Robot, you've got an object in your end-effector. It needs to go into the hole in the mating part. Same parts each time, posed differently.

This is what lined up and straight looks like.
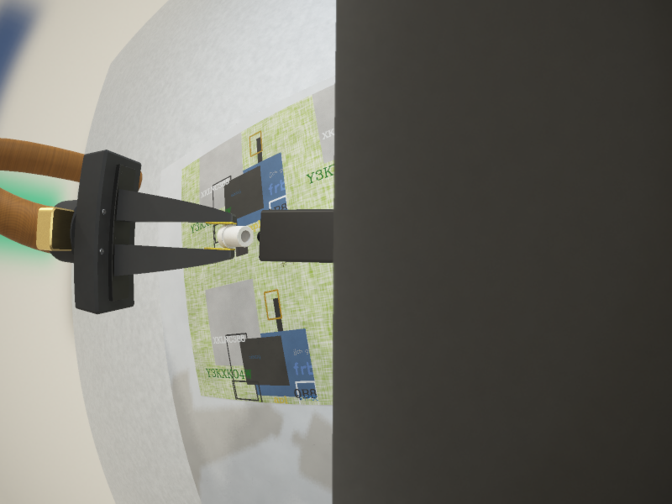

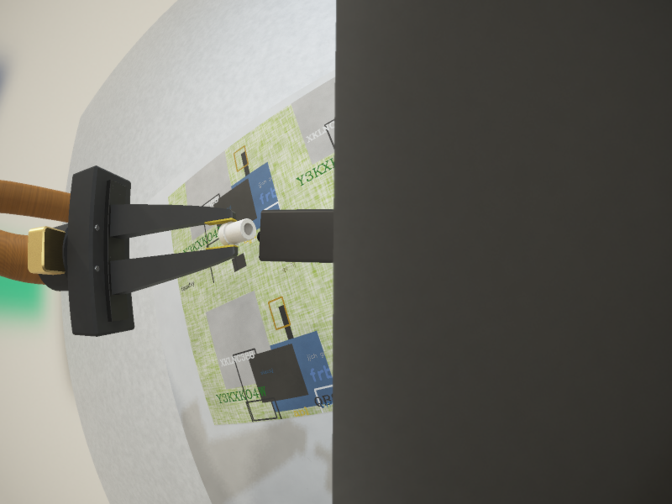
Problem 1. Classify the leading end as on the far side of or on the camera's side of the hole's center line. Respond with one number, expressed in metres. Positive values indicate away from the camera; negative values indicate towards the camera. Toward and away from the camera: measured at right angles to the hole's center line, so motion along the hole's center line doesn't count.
0.000
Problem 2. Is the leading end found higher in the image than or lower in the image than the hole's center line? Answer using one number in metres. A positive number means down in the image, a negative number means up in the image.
0.007
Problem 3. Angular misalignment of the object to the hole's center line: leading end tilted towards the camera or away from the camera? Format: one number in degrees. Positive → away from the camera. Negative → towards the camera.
5
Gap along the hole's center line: 0.010 m

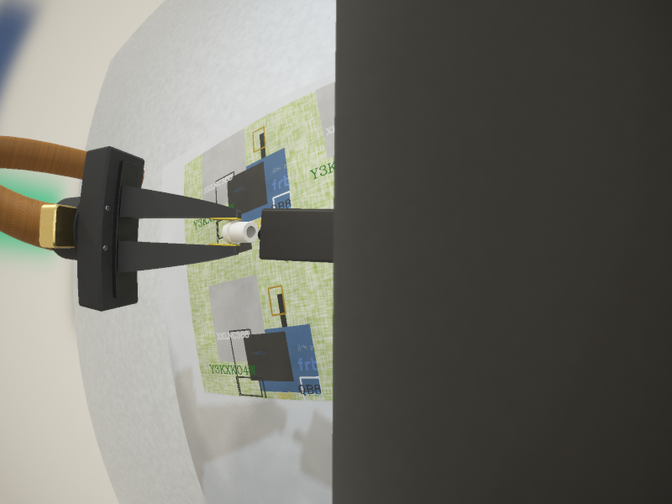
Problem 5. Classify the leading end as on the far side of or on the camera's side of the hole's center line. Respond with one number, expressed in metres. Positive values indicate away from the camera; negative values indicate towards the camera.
-0.002
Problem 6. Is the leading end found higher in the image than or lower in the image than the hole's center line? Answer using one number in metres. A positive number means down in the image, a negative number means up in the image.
0.002
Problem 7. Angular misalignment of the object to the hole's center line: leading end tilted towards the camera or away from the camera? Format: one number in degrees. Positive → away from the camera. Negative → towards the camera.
0
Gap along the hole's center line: 0.014 m

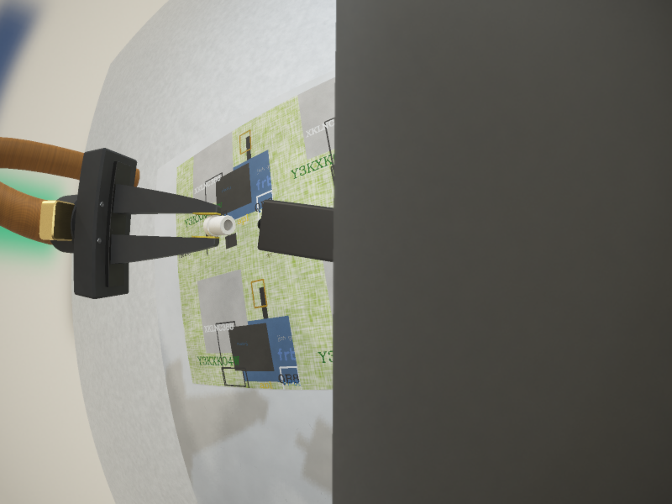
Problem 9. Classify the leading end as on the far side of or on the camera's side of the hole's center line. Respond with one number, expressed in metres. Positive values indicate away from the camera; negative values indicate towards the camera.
-0.003
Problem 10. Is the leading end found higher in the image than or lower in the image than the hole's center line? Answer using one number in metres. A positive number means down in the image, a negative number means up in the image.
0.000
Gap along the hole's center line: 0.043 m

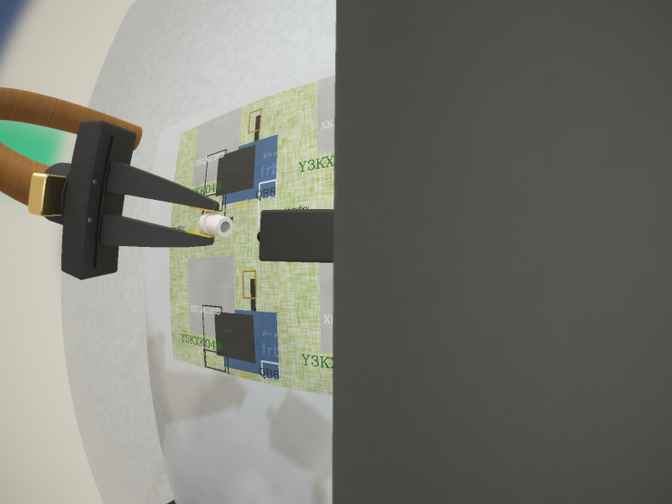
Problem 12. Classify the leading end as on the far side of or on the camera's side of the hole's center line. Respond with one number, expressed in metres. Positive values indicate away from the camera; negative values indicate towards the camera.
0.007
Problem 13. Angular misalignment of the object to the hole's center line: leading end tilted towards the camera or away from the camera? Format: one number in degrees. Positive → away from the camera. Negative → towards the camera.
3
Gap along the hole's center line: 0.033 m

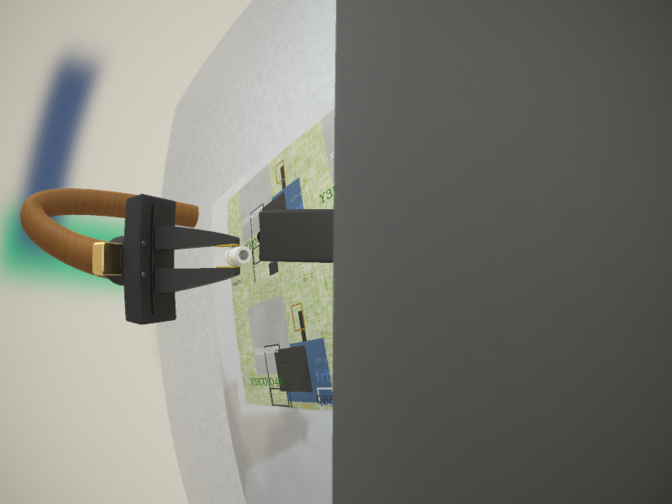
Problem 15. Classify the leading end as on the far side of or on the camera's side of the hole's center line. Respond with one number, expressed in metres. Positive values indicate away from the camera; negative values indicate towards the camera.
-0.007
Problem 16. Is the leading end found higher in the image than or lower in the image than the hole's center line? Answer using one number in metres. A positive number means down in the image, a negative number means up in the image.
-0.011
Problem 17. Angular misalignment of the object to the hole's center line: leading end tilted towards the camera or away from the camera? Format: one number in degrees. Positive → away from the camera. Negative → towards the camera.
-15
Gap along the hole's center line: 0.056 m

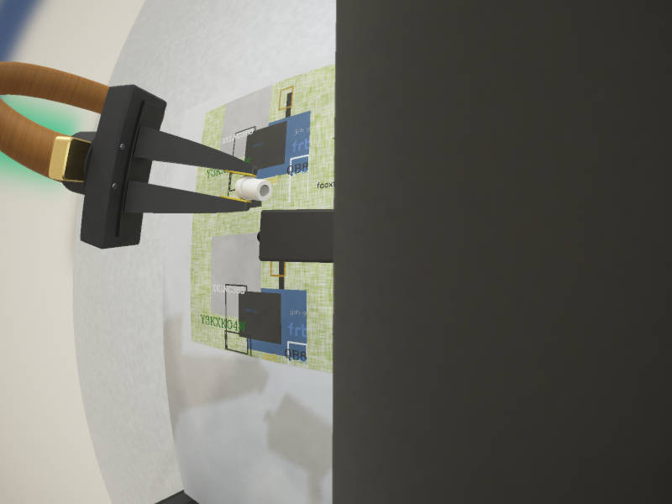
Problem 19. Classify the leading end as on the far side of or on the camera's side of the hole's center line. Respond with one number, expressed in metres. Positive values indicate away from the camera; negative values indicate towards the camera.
-0.001
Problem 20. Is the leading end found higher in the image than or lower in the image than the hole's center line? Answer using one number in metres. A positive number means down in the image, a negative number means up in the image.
0.031
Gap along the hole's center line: 0.010 m

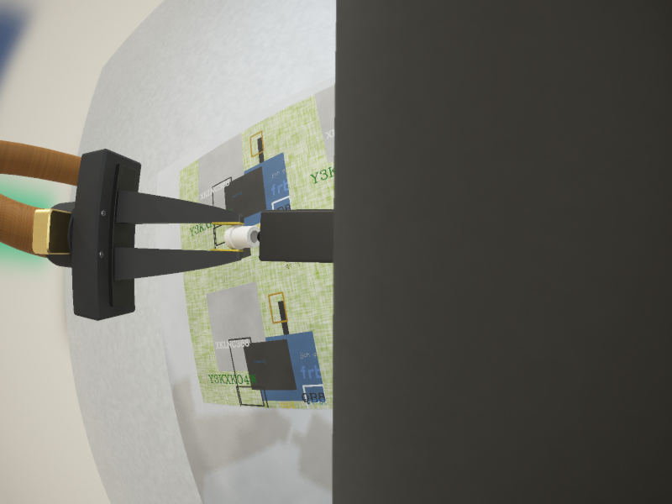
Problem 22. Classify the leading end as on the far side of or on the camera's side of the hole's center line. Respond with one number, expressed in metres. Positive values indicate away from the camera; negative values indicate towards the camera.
0.000
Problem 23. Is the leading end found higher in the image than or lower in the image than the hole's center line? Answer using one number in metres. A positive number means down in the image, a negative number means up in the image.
0.000
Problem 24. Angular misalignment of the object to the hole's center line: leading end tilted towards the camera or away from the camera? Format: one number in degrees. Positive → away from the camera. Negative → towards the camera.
1
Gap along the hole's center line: 0.006 m
